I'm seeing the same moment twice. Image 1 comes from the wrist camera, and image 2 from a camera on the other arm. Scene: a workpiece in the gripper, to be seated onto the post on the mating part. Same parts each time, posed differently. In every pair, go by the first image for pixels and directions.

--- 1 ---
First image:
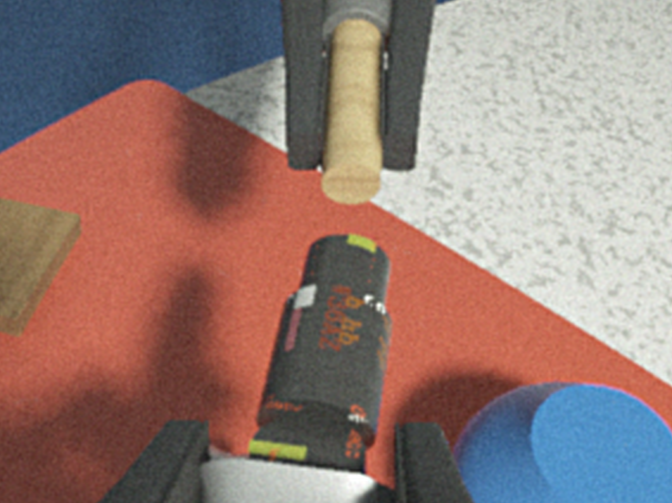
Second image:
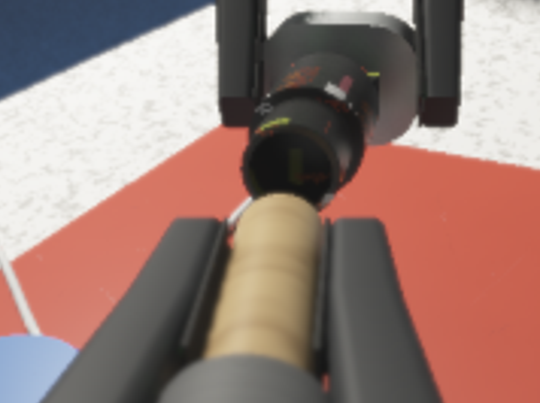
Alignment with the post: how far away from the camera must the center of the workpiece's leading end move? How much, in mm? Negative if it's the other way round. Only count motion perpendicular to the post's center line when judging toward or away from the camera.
2.2

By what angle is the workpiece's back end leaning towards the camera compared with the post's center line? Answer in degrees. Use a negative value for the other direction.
2

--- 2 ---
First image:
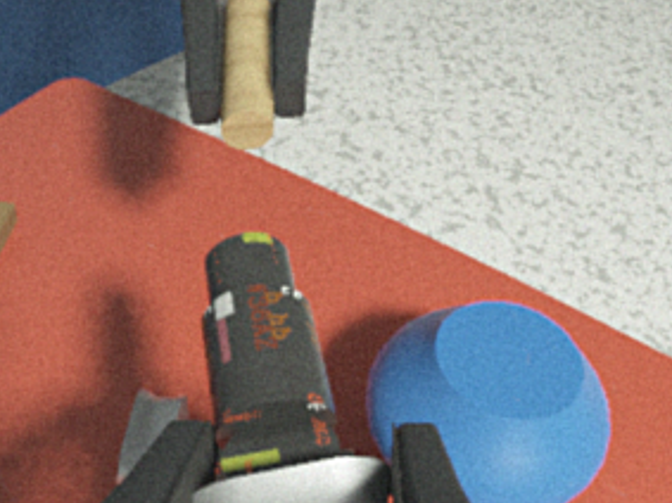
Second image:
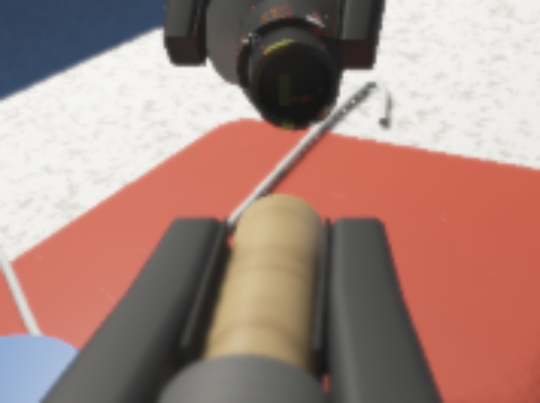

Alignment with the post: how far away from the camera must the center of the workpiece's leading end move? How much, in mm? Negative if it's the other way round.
10.9

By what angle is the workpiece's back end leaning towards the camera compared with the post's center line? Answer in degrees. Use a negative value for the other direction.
1

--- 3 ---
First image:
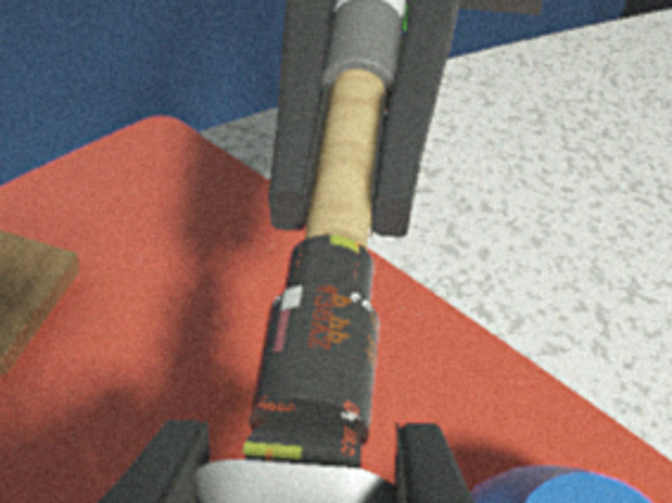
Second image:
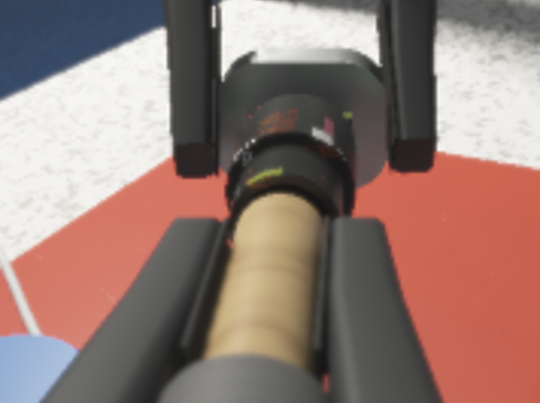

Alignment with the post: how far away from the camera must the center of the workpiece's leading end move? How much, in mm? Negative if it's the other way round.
-0.1

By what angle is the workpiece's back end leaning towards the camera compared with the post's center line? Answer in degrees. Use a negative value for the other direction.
0
